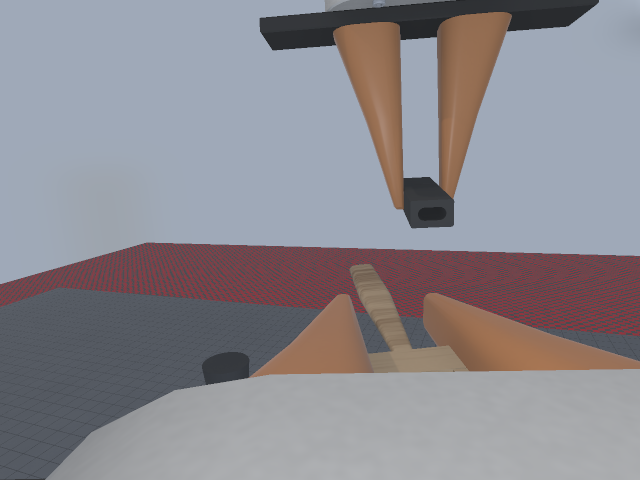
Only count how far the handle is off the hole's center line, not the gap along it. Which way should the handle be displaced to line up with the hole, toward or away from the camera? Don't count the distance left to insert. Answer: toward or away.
toward
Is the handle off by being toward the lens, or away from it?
Away from the lens, 13 mm.
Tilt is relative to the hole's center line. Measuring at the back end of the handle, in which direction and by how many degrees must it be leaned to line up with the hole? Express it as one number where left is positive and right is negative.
+8°
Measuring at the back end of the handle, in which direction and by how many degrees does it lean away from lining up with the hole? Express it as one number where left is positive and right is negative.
-8°
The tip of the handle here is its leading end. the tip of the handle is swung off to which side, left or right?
left
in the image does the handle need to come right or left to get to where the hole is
right
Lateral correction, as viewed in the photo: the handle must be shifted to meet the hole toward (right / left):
Right
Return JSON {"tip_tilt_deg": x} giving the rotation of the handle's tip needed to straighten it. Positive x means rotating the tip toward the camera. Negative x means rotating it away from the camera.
{"tip_tilt_deg": 6}
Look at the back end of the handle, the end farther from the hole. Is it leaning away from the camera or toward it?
Toward it
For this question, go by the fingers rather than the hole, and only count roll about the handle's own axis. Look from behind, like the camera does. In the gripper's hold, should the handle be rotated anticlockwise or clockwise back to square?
It should be rotated clockwise by 5 degrees.
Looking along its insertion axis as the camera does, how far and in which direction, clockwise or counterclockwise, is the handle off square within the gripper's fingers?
It's 5° counterclockwise off square in the fingers.
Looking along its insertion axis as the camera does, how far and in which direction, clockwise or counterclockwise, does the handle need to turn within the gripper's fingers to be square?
It needs to turn 5° clockwise in the fingers.
